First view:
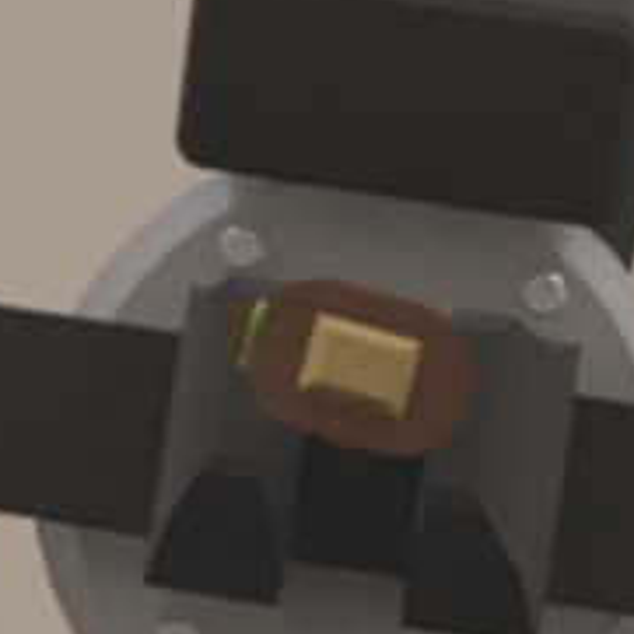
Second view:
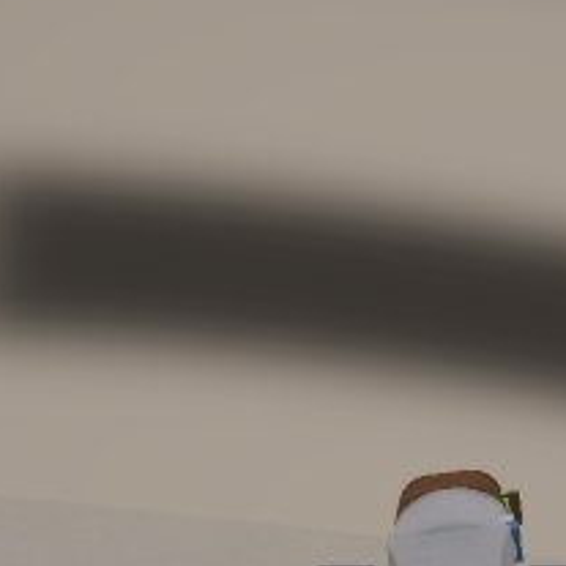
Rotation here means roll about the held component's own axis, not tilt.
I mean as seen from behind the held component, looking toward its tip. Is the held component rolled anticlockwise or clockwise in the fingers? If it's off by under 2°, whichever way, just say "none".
anticlockwise
